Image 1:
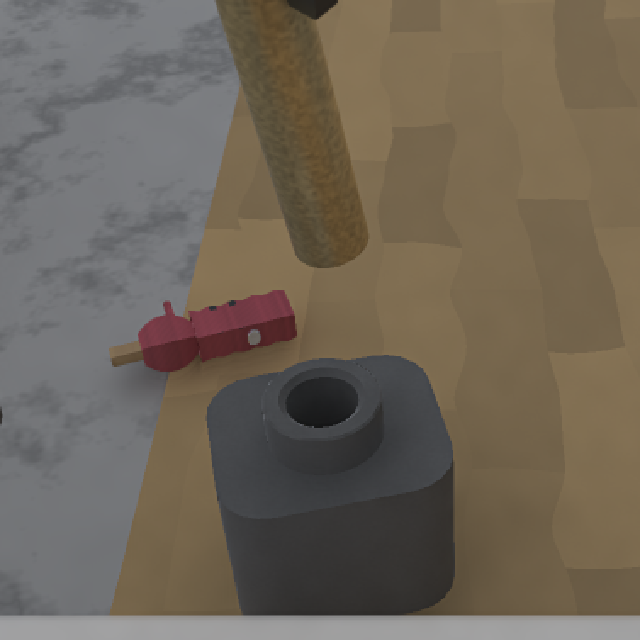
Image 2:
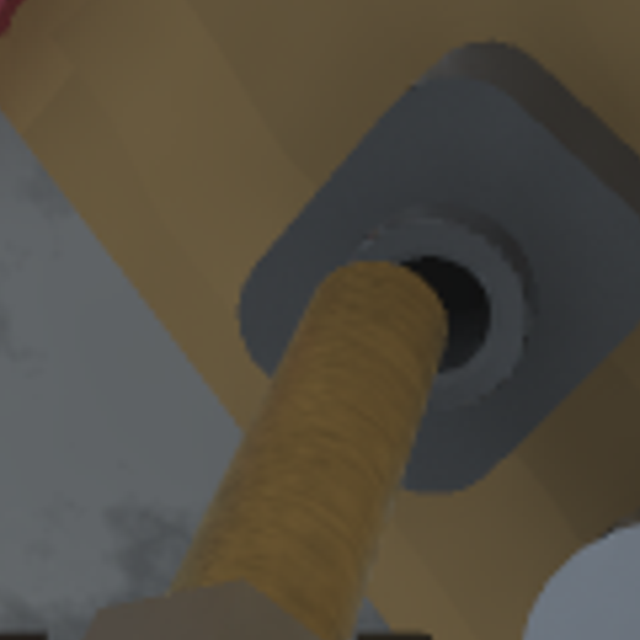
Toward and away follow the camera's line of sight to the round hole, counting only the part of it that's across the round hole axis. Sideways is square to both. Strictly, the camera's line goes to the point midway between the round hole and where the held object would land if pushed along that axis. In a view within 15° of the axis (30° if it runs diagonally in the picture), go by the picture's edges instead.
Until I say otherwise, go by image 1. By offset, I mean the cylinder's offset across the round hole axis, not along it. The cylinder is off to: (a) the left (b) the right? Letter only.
b
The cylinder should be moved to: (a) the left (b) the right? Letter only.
a
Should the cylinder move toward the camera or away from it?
toward
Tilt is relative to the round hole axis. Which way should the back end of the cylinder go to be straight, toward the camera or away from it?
Away from the camera, by 7.0°.
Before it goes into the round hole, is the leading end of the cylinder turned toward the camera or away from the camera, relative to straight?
away
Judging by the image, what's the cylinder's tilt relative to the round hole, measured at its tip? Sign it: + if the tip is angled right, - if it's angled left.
7.8°
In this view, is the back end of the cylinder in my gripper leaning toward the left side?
Yes
